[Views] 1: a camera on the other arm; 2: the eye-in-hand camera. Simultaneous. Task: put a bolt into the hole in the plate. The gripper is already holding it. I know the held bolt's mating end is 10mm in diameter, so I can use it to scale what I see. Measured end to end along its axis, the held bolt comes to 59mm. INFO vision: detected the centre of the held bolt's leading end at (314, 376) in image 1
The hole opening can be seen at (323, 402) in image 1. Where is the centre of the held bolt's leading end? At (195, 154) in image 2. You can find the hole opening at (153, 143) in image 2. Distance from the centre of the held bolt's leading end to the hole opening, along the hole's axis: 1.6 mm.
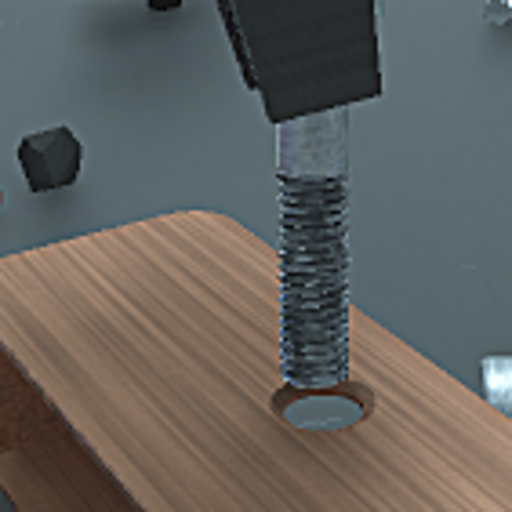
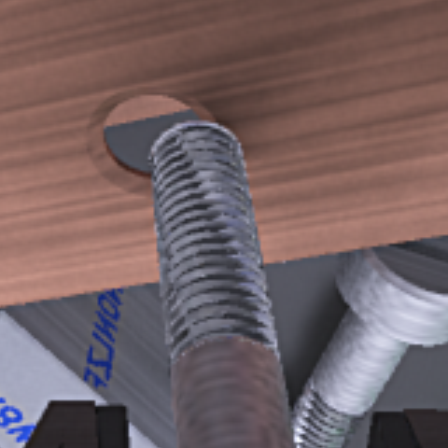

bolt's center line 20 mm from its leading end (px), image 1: (313, 239)
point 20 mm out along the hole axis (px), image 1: (319, 272)
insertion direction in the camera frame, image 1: [0.01, 0.87, 0.50]
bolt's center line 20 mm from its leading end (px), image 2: (214, 291)
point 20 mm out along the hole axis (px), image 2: (135, 268)
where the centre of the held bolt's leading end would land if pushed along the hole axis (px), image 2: (196, 145)
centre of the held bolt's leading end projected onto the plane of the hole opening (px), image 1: (314, 386)
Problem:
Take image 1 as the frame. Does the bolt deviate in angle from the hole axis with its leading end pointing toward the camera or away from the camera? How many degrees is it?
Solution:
toward, 9 degrees
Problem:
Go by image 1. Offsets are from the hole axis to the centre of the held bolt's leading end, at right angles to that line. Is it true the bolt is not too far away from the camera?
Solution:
No
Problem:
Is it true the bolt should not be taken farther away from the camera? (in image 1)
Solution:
Yes
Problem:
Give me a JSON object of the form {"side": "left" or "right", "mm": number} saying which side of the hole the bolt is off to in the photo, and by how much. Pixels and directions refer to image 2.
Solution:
{"side": "right", "mm": 4.5}
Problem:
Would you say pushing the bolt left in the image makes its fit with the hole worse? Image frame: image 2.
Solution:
No
